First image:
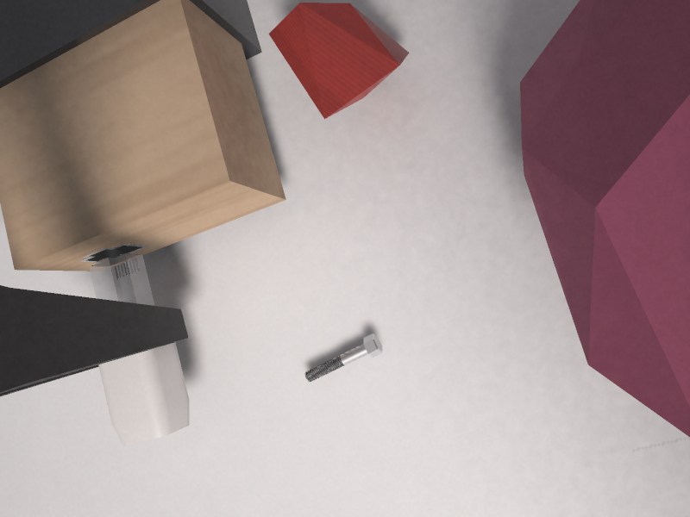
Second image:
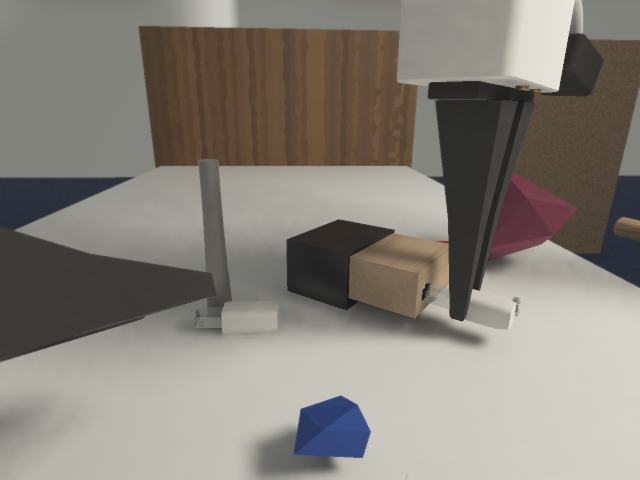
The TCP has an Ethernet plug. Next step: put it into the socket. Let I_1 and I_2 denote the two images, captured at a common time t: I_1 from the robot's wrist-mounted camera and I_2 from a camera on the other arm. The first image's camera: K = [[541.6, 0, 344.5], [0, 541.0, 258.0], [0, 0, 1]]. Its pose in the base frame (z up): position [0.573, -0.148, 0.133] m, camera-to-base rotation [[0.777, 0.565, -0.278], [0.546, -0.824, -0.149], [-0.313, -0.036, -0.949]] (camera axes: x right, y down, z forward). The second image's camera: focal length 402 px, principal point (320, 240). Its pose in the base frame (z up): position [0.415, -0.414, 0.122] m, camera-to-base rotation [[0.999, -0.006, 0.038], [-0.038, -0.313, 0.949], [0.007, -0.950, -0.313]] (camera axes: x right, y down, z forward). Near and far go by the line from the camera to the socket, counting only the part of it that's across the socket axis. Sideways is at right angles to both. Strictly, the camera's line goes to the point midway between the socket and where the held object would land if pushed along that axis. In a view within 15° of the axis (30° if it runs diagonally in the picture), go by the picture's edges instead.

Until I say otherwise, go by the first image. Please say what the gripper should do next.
It's lined up and straight, so push it straight in.
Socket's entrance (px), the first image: (114, 253)
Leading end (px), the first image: (116, 260)
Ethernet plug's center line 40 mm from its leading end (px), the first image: (151, 412)
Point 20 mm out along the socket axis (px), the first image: (132, 328)
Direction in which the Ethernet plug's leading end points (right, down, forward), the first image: [-0.28, -0.95, 0.13]
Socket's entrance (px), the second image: (426, 292)
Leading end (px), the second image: (428, 293)
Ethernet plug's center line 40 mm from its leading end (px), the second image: (500, 313)
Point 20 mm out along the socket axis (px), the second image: (460, 301)
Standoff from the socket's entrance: 1.7 mm
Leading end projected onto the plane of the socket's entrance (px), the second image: (425, 292)
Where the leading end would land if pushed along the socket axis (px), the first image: (114, 253)
